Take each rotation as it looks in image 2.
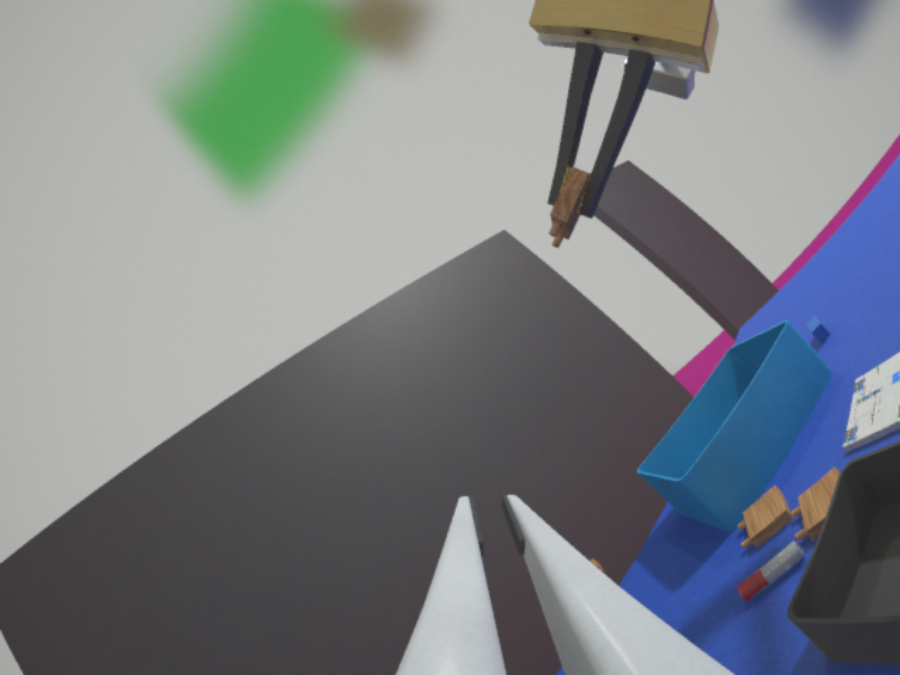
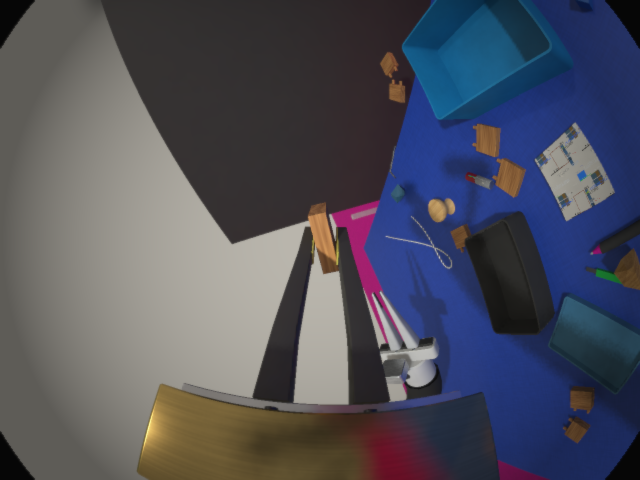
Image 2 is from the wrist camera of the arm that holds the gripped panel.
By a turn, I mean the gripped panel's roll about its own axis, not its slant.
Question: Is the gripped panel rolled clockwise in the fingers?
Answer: No
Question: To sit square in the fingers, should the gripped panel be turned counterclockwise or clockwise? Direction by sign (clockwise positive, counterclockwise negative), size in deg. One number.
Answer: 14
